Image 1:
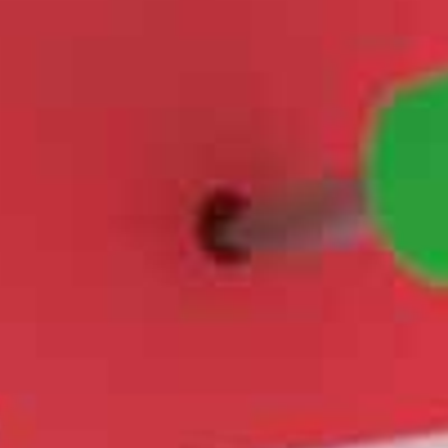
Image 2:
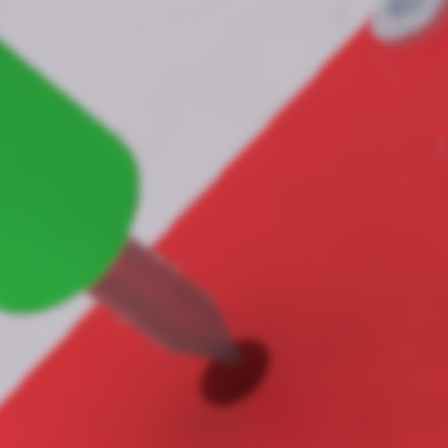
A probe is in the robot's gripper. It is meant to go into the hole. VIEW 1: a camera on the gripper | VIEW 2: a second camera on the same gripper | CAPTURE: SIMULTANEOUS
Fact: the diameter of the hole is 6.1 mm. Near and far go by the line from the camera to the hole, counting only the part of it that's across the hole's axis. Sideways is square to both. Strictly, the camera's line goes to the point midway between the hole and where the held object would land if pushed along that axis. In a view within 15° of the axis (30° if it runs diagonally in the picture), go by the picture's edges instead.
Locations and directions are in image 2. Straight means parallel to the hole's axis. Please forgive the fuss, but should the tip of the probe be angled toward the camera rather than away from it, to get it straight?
Yes
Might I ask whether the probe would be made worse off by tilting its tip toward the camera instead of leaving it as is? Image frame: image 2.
No
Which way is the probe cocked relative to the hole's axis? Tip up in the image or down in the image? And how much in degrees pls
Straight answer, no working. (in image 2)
up, 3 degrees
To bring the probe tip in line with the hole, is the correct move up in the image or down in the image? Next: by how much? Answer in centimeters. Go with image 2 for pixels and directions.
down, 0.09 cm
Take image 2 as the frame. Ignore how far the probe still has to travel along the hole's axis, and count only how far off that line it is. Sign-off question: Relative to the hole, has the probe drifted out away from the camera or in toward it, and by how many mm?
Out away from the camera, 0.8 mm
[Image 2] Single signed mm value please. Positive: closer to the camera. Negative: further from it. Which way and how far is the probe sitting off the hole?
-0.8
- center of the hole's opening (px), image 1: (226, 227)
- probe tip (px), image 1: (220, 238)
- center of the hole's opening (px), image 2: (234, 372)
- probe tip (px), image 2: (235, 357)
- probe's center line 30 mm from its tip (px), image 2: (25, 202)
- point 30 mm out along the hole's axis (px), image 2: (9, 177)
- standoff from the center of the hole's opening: 0.02 cm
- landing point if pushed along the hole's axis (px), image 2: (237, 359)
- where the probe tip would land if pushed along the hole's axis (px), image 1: (219, 238)
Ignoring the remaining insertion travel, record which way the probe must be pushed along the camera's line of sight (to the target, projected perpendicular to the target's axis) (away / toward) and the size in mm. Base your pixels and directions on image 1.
Away, 0.8 mm
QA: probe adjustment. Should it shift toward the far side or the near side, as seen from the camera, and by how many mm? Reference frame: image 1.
Far side, 0.8 mm
